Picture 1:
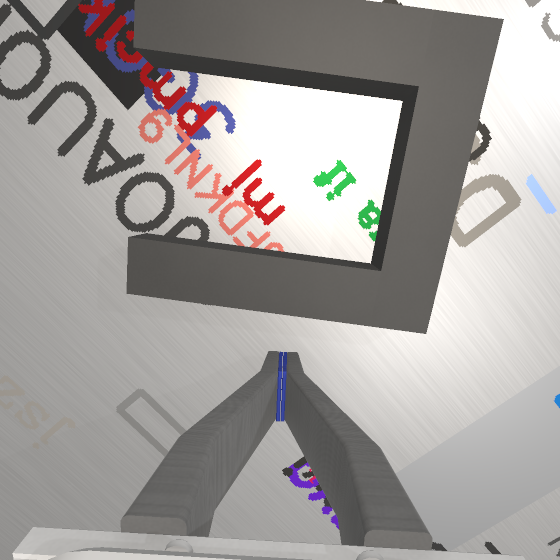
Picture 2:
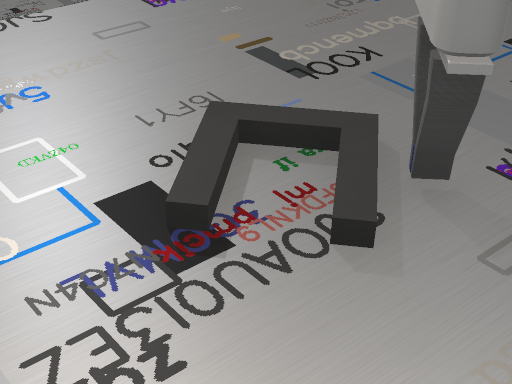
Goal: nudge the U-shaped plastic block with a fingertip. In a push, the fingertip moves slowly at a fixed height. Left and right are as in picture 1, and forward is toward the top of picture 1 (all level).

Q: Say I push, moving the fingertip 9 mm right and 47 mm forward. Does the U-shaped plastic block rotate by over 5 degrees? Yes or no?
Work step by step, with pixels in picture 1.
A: The push goes from (282, 374) to (303, 270).
In picture 1, it goes mostly up.
The center of mass is at (322, 176).
The push's line passes through the center of mass.
Pushing up, through the center of mass, slides it with almost no turn.
Answer: No

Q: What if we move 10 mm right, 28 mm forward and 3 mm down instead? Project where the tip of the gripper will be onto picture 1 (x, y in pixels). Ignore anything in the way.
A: (304, 312)

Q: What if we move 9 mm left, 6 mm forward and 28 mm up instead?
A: (253, 396)
